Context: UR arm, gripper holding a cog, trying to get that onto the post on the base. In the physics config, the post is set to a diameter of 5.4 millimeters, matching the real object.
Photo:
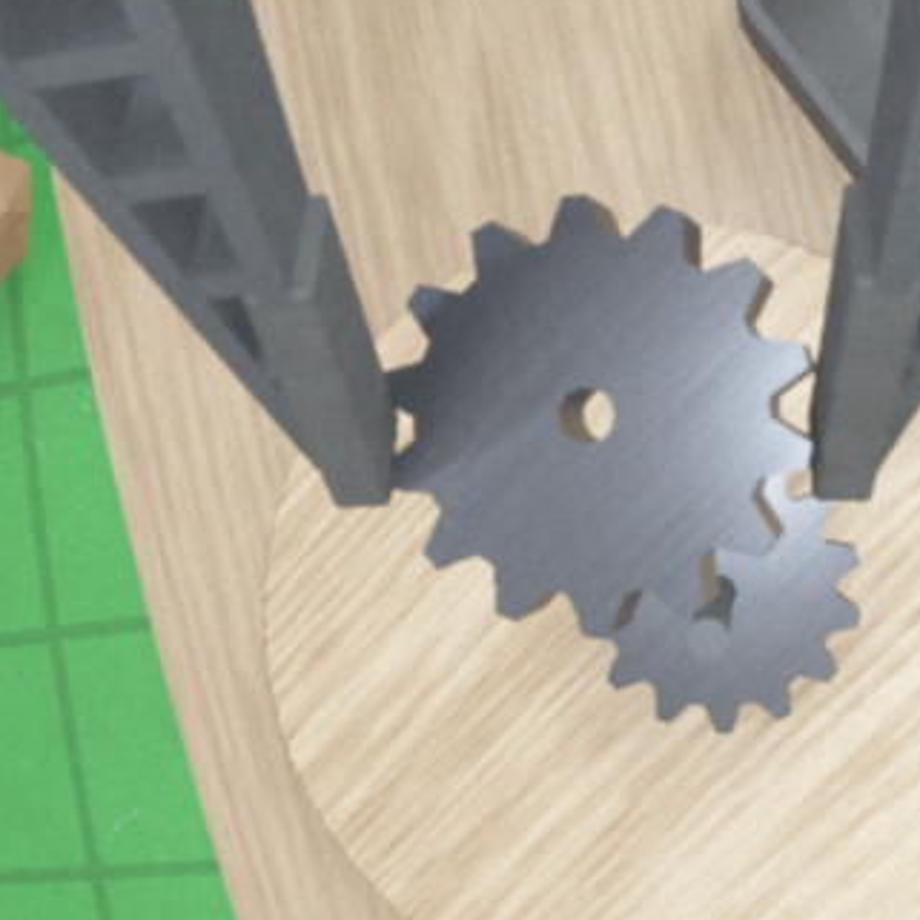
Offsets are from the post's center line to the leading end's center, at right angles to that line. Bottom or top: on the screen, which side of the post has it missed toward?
top
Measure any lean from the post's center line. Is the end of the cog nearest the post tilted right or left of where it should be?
right
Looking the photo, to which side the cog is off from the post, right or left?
Left
